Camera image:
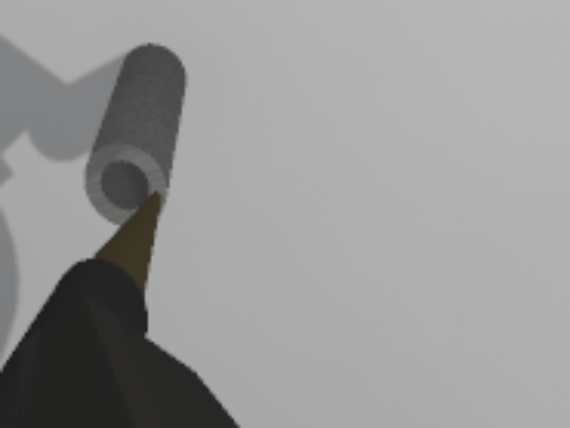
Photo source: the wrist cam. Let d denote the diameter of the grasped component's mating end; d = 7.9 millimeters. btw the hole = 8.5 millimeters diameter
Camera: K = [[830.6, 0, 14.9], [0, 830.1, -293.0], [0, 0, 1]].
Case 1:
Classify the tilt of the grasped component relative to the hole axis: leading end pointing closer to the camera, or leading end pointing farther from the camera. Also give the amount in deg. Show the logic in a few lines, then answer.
If it were straight, the grasped component would be seen about 31° from end-on
It's seen about 17° from end-on
Its rear end leans 31 - 17 = 14° closer to the camera, so its leading end points farther from the camera
So: Farther, 14°
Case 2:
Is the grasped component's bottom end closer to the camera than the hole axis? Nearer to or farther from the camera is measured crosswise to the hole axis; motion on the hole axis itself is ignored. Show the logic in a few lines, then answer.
Leading end at x=156, y=197, hole at x=125, y=185
Gap along the axis ≈ 17.0 mm
Pushed straight in, it lands at x=167, y=139
Its miss has a component of 58.3 px closer to the camera
Scale that way ≈ 5.64 px/mm
Offset = 58.3 / 5.64 = 10.3 mm
So: Yes
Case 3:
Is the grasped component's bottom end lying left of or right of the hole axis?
Right
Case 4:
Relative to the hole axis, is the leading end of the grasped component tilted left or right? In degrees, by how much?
Right, 5°
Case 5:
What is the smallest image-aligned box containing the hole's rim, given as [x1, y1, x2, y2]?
[100, 160, 149, 210]
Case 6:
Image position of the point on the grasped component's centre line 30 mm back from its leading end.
x=121, y=269
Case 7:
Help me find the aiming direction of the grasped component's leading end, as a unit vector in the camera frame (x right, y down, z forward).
[0.29, 0.26, 0.92]
